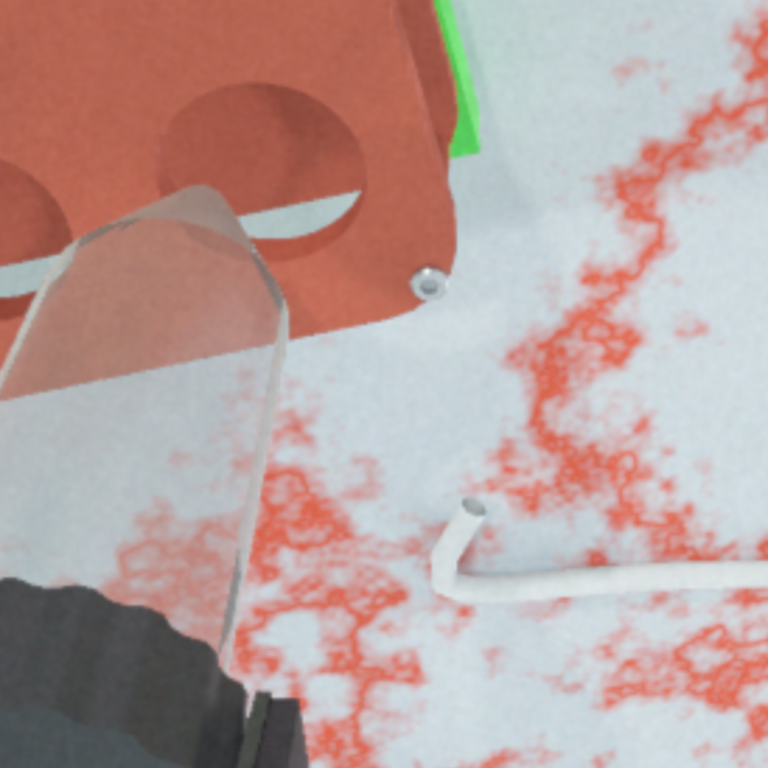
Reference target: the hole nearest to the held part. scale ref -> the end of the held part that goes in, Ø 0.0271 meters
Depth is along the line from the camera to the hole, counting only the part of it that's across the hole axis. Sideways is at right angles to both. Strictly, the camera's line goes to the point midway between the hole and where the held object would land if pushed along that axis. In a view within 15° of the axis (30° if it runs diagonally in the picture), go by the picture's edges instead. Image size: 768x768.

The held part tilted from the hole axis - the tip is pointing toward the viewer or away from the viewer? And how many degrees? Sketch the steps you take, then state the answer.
If it were straight, the held part would be seen about 33° from end-on
It's seen about 33° from end-on
Its rear end leans 33 - 33 = 0°
=> 0°

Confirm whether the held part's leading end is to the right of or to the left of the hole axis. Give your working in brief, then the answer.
Tip at [200, 208], hole at [262, 175]
Gap along the axis ≈ 11.4 mm
Pushed straight in, it lands at [214, 163]
Its miss has a component of 48.6 px to the left
Scale that way ≈ 7.7 px/mm
Offset = 48.6 / 7.7 = 6.3 mm
=> left

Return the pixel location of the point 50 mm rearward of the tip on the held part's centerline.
[114, 482]

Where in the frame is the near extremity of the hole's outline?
[287, 87]

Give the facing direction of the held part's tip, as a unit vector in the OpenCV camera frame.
[-0.09, -0.48, 0.87]

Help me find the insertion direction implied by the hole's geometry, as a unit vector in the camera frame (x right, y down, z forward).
[-0.09, -0.48, 0.87]

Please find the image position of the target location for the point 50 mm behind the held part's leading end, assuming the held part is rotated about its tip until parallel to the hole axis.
[114, 482]
